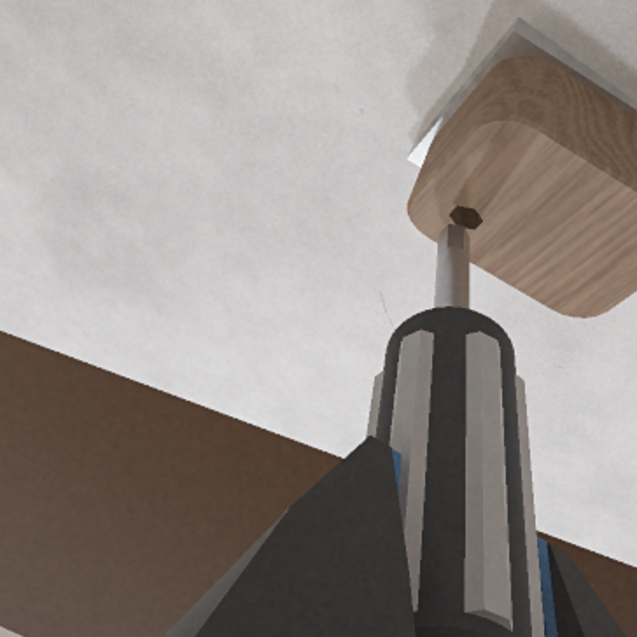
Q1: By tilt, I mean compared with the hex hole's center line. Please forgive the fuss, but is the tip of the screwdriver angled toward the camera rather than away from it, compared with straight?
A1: No
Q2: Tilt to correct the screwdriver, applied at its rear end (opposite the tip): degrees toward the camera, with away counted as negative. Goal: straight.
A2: -18°
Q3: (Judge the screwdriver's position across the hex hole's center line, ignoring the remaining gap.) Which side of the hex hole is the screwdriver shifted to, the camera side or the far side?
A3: The far side, 4 mm.
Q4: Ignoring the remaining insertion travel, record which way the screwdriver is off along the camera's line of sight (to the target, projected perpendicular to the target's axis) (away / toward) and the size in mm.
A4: Away, 4 mm
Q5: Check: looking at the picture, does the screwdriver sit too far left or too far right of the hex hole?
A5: Too far left
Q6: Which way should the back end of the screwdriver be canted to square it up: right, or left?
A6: It should be canted left.
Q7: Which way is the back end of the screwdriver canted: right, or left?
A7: It's canted right.
